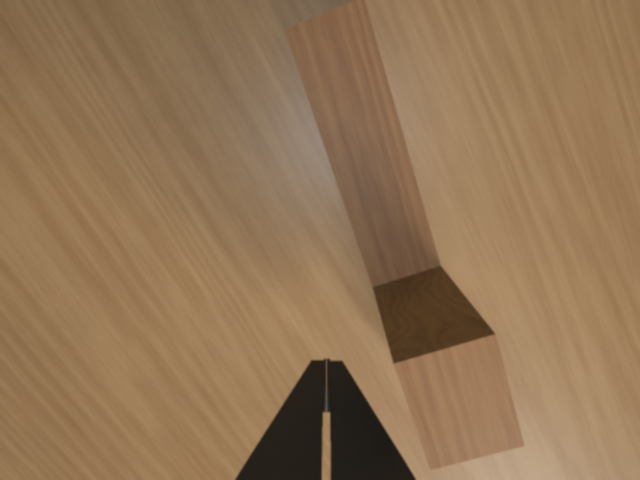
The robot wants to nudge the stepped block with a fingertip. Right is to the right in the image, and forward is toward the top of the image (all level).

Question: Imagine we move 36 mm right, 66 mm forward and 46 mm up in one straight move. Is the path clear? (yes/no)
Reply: no

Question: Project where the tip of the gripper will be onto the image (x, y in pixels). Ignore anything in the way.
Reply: (470, 255)

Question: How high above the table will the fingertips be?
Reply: 70 mm

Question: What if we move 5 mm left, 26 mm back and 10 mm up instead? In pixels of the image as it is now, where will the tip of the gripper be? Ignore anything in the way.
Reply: (313, 440)

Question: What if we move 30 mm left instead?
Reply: (255, 368)
